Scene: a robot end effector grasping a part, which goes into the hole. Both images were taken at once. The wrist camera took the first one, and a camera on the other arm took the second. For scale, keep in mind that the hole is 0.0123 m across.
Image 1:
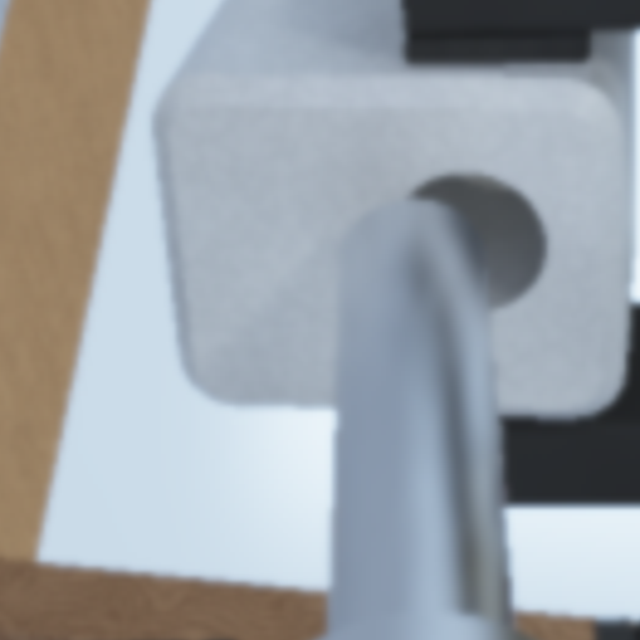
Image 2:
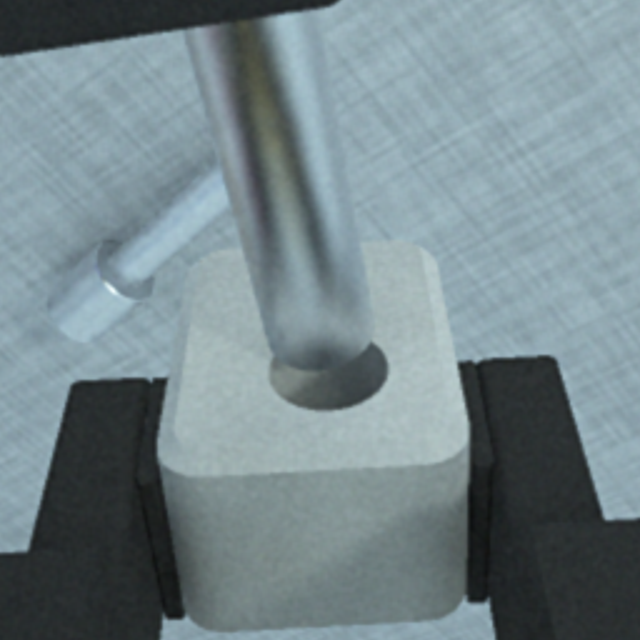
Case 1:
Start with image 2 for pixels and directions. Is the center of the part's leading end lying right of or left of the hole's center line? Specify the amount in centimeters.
0.05 cm left

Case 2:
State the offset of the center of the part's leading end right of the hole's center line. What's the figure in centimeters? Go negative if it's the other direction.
-0.05

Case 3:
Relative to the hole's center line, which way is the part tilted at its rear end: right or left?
Left

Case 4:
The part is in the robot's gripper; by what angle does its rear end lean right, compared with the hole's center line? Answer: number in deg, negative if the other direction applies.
-6

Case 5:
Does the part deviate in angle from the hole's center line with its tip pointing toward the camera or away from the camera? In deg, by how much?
9 deg away

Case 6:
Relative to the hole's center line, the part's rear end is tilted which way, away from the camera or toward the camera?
Toward

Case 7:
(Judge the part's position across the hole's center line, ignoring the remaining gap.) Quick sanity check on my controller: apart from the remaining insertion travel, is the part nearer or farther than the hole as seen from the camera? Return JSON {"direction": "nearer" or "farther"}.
{"direction": "farther"}

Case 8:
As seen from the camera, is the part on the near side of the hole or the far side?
far
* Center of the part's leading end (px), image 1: (412, 261)
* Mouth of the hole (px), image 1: (468, 243)
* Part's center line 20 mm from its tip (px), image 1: (416, 421)
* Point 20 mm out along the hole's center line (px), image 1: (433, 375)
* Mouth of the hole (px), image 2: (328, 369)
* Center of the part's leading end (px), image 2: (320, 328)
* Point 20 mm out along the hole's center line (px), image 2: (317, 200)
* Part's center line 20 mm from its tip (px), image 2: (287, 180)
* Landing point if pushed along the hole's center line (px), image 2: (321, 343)
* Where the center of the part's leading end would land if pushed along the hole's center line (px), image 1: (416, 249)

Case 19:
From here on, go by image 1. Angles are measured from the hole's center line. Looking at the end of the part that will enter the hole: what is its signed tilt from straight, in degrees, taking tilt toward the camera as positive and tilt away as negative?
3°

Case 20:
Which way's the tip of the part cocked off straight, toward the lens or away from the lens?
Toward
